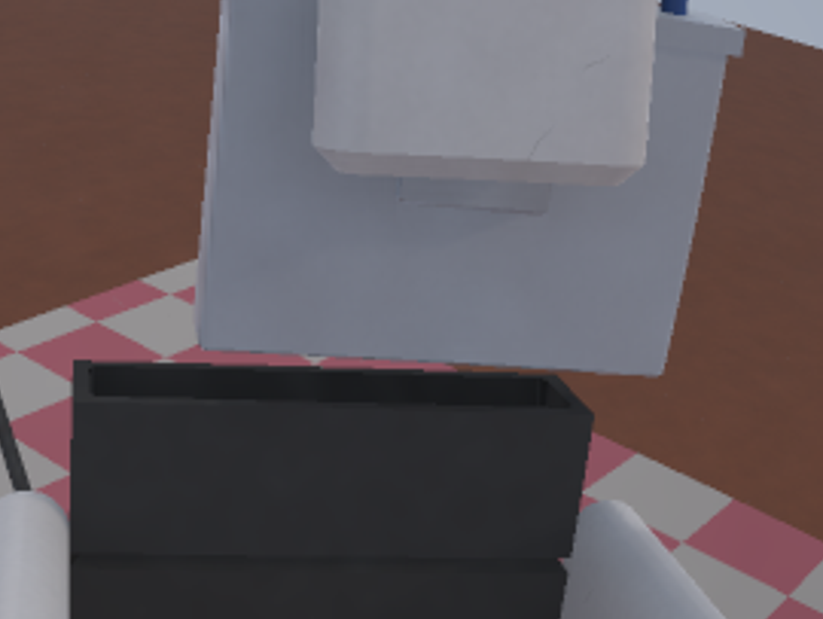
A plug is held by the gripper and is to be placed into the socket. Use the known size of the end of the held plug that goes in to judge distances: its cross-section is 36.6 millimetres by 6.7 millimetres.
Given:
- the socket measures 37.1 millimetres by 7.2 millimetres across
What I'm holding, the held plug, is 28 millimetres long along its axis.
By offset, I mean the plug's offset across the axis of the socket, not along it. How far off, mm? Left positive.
-7.4 mm
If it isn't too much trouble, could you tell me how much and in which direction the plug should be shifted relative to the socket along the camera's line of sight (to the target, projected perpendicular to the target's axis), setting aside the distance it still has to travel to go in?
1.5 mm toward the camera
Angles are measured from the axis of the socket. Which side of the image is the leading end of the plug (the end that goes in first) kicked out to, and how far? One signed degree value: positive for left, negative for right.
3°
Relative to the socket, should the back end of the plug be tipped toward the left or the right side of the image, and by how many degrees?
Toward the left side, 3 degrees
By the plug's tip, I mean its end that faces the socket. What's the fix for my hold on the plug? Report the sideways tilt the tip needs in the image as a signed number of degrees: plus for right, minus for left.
3°
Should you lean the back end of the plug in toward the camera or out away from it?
away
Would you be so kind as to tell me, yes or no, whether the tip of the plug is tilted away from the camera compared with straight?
Yes
